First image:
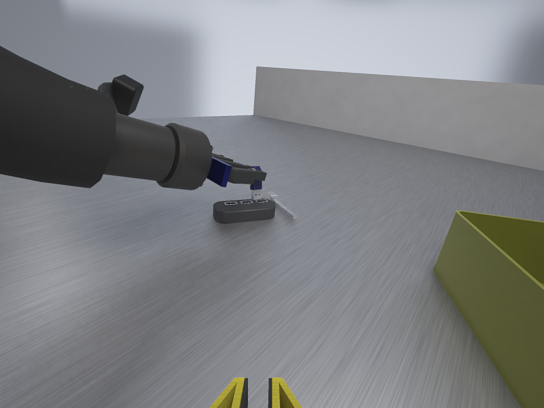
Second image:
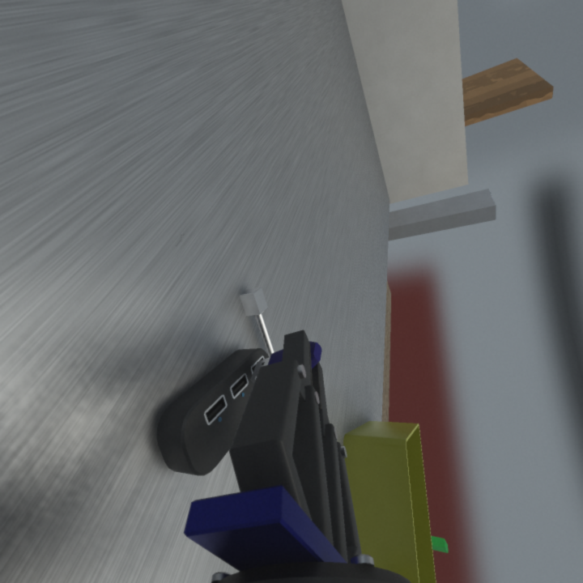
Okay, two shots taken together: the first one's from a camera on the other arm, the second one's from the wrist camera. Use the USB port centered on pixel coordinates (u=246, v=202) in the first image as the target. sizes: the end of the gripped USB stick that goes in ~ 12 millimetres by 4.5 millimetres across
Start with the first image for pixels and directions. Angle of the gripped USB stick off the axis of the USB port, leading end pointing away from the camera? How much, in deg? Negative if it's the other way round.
-15

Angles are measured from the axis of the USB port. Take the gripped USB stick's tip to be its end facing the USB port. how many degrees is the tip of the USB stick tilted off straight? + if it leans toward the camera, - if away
+15°

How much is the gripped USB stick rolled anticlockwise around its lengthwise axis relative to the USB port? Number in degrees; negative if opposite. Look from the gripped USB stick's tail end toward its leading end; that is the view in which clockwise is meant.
22

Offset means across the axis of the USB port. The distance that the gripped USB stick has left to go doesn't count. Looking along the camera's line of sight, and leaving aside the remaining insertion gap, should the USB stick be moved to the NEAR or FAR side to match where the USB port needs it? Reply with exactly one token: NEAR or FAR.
NEAR

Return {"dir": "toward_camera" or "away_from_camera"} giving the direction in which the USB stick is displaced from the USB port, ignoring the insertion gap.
{"dir": "away_from_camera"}

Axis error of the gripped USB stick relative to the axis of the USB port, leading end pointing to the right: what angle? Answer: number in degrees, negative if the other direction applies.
5
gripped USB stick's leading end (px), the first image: [256, 199]
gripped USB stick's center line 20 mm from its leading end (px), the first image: [256, 182]
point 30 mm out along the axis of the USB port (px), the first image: [248, 178]
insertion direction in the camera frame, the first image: [-0.09, 0.91, 0.40]
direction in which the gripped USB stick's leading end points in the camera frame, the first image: [0.01, 0.99, 0.16]
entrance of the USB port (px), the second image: [239, 385]
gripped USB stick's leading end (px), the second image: [256, 373]
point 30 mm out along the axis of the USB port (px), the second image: [292, 385]
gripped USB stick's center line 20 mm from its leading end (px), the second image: [285, 362]
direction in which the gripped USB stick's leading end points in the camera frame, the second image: [-0.79, 0.38, 0.47]
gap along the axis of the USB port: 2.7 mm
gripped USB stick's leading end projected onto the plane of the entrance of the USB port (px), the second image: [252, 373]
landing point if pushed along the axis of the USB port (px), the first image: [256, 201]

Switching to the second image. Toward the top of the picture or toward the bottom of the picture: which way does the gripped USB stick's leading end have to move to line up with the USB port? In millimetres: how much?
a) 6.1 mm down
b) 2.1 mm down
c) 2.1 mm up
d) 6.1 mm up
a

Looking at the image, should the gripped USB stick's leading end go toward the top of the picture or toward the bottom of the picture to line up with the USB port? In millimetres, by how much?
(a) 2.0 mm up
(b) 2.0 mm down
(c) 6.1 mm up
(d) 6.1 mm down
d
